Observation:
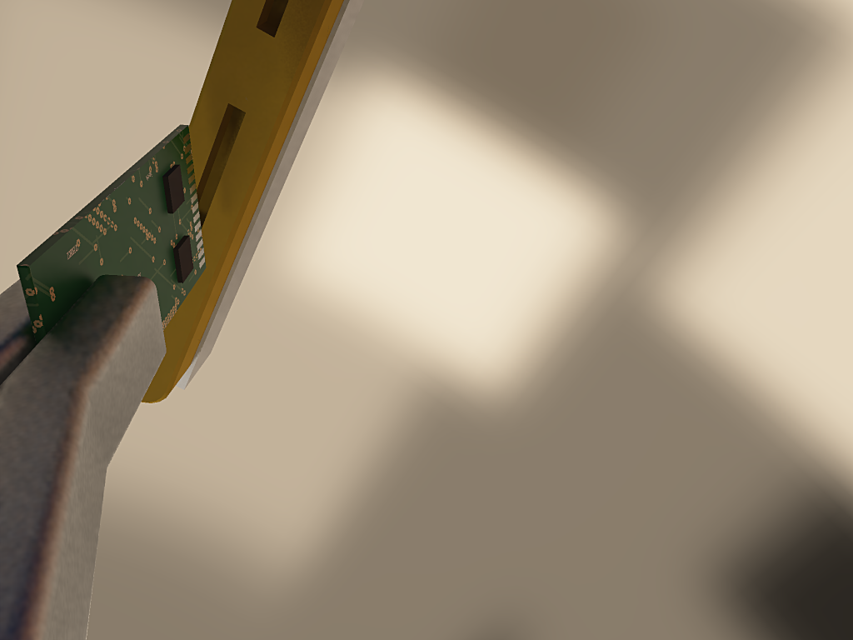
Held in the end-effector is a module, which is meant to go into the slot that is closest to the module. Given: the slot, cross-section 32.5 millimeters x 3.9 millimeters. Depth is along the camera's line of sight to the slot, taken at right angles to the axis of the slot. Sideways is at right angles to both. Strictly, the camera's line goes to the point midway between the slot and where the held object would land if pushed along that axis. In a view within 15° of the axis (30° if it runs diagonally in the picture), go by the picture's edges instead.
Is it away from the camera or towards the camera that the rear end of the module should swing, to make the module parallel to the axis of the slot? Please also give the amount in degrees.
6° away
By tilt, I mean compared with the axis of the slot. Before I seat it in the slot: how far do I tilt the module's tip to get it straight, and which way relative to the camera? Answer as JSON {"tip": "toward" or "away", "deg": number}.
{"tip": "toward", "deg": 6}
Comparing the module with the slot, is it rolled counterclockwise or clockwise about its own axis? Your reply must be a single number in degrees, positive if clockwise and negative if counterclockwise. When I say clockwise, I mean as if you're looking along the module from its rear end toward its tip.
-26
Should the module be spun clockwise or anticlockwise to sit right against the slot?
clockwise
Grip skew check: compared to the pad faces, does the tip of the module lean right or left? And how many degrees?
0°
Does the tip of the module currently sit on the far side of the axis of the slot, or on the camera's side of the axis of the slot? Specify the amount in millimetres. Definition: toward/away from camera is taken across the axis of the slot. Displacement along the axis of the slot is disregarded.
1 mm to the camera's side
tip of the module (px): (194, 199)
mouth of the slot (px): (212, 173)
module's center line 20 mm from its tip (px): (159, 239)
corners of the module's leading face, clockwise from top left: (180, 124), (188, 124), (206, 267), (198, 267)
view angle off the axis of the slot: 32°
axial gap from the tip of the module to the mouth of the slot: 13 mm
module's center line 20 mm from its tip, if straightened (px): (147, 242)
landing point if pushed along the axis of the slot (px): (218, 176)
